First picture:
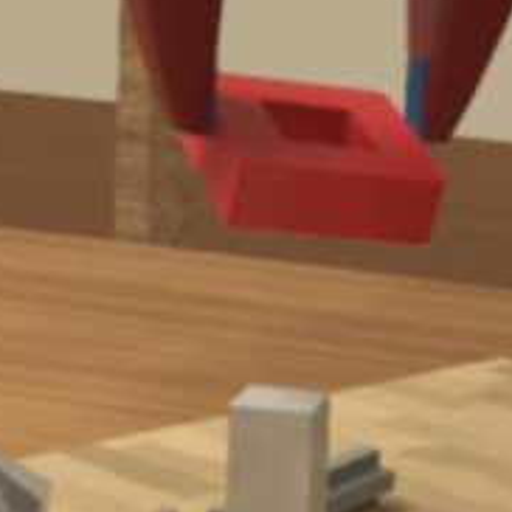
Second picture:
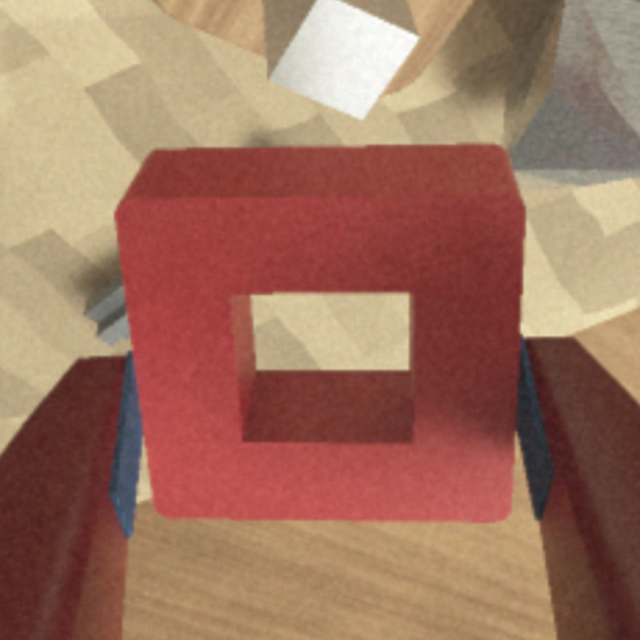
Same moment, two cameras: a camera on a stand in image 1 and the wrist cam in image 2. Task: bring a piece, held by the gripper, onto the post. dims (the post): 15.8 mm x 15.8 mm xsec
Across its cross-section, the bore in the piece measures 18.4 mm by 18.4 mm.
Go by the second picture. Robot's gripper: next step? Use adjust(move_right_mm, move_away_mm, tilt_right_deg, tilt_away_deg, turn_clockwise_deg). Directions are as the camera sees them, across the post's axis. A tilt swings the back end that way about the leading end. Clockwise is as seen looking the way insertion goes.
adjust(6.4, -8.2, 6, 17, 31)
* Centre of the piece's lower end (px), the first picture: (301, 188)
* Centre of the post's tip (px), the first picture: (280, 398)
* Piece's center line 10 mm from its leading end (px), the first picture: (313, 140)
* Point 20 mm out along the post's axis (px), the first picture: (283, 294)
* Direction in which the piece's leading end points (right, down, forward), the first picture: [-0.24, 0.87, 0.42]
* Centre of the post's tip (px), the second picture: (342, 59)
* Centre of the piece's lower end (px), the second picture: (330, 304)
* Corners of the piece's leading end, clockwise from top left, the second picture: (142, 147), (509, 142), (497, 443), (177, 441)
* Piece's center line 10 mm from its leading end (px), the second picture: (325, 352)
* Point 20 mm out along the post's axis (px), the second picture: (359, 145)
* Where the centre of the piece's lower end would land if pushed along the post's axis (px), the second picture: (306, 112)
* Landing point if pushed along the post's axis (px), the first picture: (294, 386)

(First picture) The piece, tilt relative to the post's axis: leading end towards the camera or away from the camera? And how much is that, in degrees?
Away, 13 degrees

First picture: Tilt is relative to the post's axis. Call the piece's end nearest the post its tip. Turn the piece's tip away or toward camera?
toward
